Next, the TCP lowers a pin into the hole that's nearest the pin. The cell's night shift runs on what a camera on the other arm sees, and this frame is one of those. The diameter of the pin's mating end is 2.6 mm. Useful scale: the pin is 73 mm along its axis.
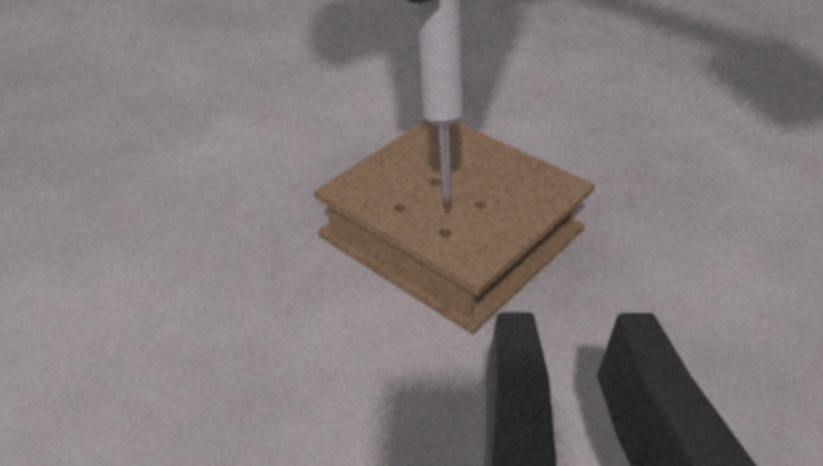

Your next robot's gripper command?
Tilt the pin's top 5.9 deg to the right and 15.0 deg nearer to the camera, pivoting on its tip. Move the pin 1 mm nearer to the camera. Then guide it straight in.
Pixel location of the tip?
(447, 203)
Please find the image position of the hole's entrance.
(444, 233)
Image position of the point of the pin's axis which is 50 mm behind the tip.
(438, 20)
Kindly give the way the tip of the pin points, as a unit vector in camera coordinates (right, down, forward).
[0.09, 0.88, 0.47]
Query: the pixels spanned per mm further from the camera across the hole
2.2
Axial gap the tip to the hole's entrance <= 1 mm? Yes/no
no
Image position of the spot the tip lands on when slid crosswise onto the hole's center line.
(446, 204)
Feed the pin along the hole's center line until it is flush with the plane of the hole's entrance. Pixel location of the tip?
(445, 231)
